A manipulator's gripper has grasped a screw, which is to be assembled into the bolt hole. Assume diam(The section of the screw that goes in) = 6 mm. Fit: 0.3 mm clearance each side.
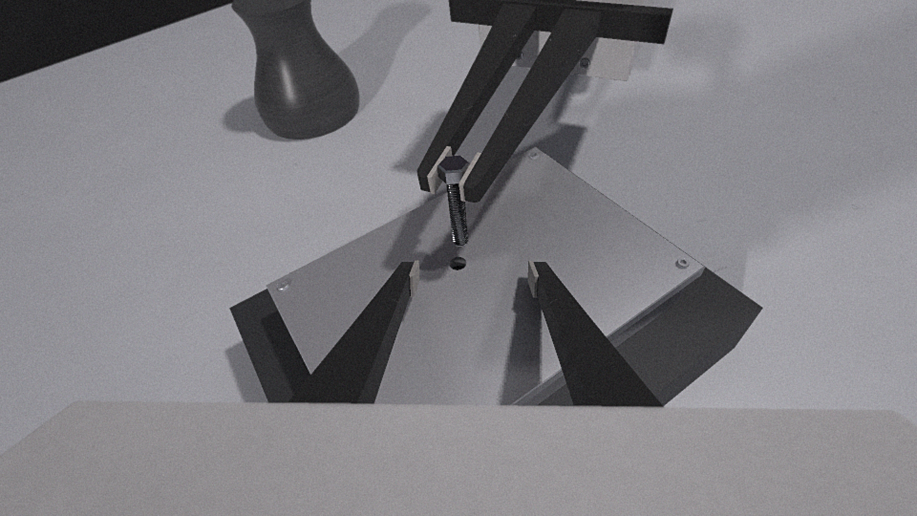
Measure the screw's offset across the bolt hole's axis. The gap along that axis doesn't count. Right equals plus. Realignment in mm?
-2.0 mm

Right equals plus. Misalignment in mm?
2.0 mm

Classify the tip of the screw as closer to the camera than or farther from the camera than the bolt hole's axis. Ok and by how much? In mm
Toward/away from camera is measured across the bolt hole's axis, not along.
farther, 3.4 mm

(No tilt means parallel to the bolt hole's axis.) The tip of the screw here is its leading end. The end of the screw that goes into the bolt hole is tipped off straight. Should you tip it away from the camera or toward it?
away

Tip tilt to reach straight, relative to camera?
4° away from the camera.

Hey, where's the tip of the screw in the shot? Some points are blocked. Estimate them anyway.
(460,241)

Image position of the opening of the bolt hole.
(457,263)

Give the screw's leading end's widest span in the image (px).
15 px

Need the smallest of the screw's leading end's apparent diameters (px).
10 px

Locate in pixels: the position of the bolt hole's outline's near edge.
(458,270)

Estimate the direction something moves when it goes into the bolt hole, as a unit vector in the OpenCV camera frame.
[0.09, 0.65, 0.76]

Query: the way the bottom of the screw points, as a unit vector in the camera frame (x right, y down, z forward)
[0.07, 0.70, 0.71]

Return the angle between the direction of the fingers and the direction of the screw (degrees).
83 degrees

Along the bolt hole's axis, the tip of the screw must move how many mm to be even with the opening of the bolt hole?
8.5 mm

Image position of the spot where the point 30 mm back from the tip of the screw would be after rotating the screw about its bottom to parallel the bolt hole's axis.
(452,179)

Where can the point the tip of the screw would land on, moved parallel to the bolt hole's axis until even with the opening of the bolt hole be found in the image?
(462,256)
